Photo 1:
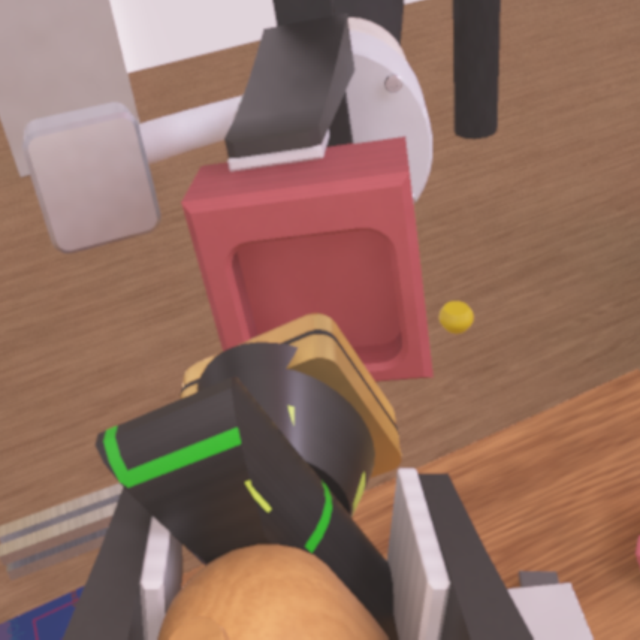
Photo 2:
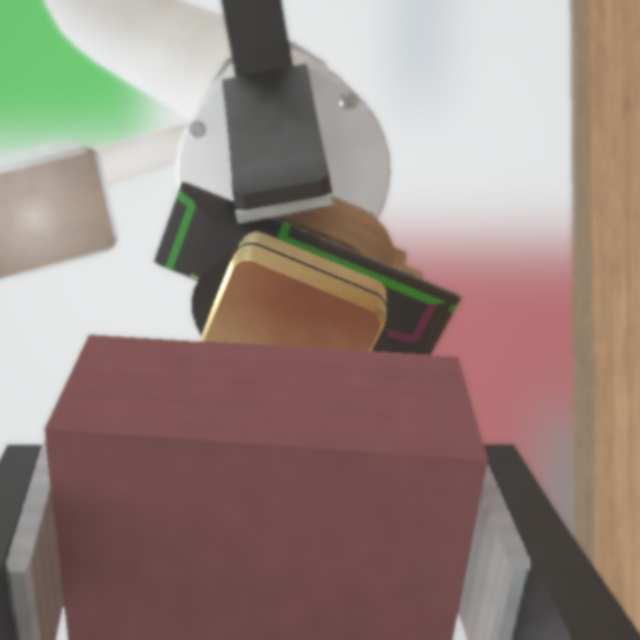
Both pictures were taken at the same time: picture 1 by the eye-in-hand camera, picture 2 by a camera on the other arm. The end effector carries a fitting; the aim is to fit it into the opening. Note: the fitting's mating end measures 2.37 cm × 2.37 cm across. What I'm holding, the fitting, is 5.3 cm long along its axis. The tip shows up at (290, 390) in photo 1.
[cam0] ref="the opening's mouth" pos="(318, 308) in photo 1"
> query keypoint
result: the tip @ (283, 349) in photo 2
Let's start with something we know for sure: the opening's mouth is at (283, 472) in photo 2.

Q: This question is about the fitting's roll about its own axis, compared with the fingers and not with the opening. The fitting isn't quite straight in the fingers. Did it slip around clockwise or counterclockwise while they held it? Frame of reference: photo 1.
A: It slipped around counterclockwise, 32 degrees.
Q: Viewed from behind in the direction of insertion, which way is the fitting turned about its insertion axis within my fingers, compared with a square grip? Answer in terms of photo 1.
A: Anticlockwise
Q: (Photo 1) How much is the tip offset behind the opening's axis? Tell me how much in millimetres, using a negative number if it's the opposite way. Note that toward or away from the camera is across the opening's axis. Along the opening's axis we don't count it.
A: -0.3
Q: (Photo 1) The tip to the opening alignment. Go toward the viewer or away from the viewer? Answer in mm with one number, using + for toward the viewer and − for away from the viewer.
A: -0.3
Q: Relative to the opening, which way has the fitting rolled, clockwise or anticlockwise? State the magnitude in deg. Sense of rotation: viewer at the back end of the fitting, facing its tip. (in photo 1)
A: 19° anticlockwise
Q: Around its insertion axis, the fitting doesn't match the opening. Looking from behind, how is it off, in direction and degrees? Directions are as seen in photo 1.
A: Counter-clockwise by 19°
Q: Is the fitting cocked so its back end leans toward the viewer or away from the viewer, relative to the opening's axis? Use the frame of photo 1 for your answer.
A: Away
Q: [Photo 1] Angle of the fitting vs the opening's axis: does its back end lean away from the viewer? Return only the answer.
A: Yes
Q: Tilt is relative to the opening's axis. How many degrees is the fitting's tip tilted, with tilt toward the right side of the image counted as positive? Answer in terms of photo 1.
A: -6°
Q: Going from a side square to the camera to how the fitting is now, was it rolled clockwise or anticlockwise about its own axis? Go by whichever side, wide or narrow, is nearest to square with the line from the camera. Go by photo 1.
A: Anticlockwise
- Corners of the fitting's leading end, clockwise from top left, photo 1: (183, 368), (323, 307), (393, 412), (263, 461)
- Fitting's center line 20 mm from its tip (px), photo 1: (291, 506)
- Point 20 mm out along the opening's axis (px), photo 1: (309, 381)
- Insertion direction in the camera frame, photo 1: [0.12, -0.49, 0.86]
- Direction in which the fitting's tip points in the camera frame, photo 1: [0.02, -0.57, 0.82]
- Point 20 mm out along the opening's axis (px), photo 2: (288, 375)
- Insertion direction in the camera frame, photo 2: [-0.09, 0.42, -0.90]
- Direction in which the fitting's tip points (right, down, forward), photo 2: [-0.18, 0.34, -0.92]
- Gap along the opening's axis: 23.0 mm
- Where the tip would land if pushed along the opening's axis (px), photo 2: (276, 456)
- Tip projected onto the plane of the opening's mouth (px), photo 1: (303, 305)
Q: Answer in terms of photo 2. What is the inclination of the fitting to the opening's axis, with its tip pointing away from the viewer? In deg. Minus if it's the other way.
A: -5
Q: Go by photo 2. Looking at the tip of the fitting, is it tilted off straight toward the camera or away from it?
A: Toward
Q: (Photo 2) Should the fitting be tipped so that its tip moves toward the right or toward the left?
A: Its tip should move toward the right.
